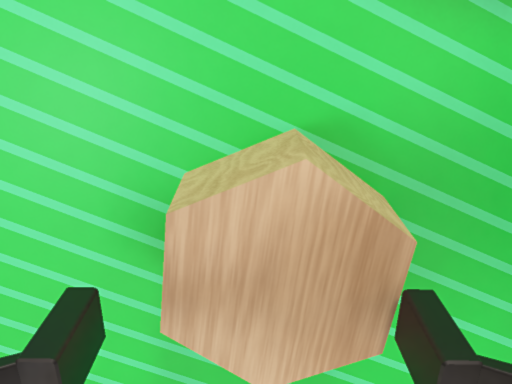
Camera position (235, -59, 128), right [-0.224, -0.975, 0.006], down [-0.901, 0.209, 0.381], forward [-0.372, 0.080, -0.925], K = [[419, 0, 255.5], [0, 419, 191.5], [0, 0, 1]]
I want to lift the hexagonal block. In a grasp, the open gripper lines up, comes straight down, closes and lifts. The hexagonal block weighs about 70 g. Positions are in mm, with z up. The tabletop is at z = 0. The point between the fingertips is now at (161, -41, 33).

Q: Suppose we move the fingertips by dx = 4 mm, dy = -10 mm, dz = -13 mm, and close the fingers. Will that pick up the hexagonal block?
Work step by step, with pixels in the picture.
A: Open fingertips: (144, 267) and (416, 269)
Their height above the table: 20 mm
Way in: clear.
The fingers overlap it by 11 mm from their tips.
Width at the pads: 67 mm
Once gripped, the pads press on it about 5° from head-on.
Weight: about 70 g
Center of mass: (279, 259), 1 mm horizontally from the middle of where it's gripped
The pads can hold that.
Answer: Yes

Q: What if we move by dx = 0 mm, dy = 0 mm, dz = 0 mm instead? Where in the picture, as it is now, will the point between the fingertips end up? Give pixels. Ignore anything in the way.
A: (250, 313)

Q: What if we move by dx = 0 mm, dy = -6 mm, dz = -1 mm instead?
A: (273, 307)

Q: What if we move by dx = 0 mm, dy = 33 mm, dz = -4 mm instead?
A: (141, 325)
